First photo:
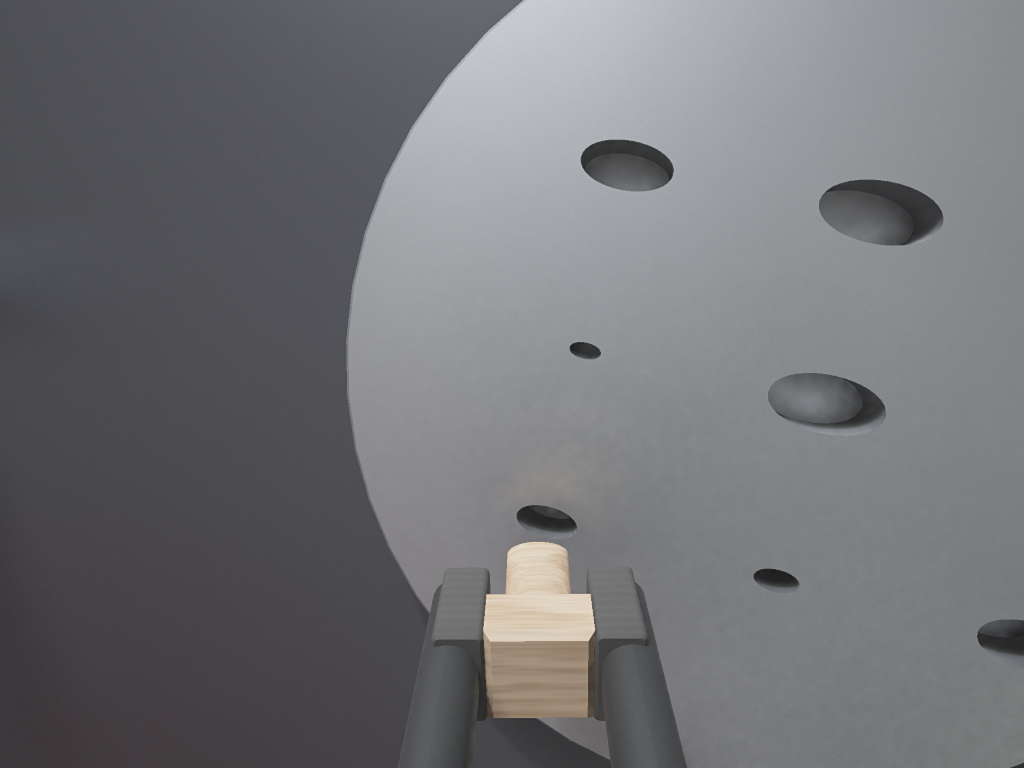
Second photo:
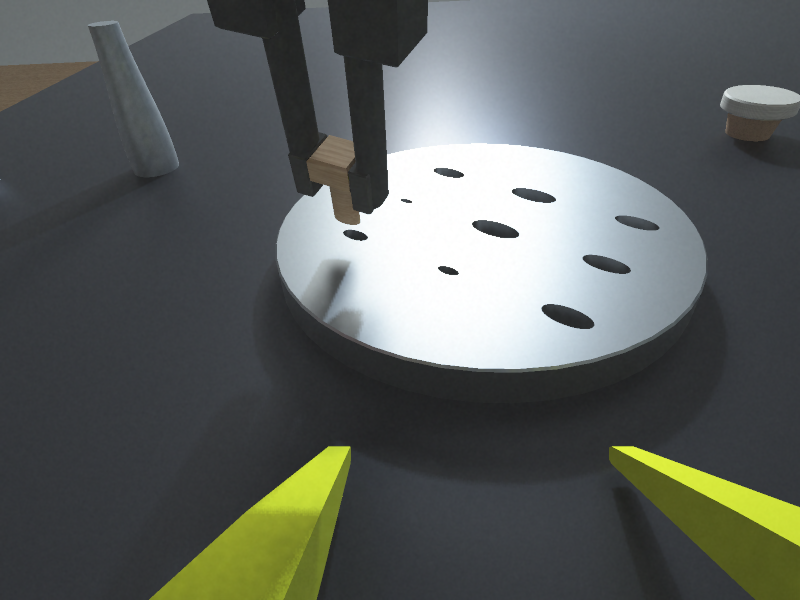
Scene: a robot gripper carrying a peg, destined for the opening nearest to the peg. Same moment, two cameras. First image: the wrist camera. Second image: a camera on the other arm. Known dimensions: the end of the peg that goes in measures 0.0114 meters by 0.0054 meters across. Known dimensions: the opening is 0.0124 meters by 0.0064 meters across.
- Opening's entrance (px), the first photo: (546, 521)
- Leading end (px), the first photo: (537, 554)
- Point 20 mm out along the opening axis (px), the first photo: (533, 558)
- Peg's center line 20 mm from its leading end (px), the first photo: (538, 624)
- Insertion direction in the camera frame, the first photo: [0.16, -0.12, 0.98]
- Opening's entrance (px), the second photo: (355, 235)
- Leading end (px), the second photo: (347, 219)
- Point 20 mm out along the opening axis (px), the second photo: (350, 190)
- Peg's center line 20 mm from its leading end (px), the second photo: (341, 179)
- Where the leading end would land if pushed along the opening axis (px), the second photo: (350, 238)
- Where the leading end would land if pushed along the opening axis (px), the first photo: (543, 537)

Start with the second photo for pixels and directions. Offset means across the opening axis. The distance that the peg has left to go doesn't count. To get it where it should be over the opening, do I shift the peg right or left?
right

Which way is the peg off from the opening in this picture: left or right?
left

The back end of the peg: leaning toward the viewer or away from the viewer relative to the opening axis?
Toward

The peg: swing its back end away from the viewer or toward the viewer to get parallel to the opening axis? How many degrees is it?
15 deg away

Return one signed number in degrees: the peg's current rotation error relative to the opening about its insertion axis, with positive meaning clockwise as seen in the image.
-12

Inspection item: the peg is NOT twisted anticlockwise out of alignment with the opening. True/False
False

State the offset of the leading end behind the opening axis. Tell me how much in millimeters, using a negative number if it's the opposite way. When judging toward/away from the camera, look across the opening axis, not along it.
-2.4

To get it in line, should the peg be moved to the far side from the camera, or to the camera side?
To the far side from the camera, 2.4 mm.

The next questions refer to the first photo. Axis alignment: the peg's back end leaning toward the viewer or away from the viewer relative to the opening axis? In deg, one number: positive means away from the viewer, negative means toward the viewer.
10

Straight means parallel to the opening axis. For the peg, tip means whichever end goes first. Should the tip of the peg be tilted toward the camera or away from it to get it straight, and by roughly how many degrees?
Away from the camera, 10°

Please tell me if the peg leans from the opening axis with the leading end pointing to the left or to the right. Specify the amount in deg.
11 deg left

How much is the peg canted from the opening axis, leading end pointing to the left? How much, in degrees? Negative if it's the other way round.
11
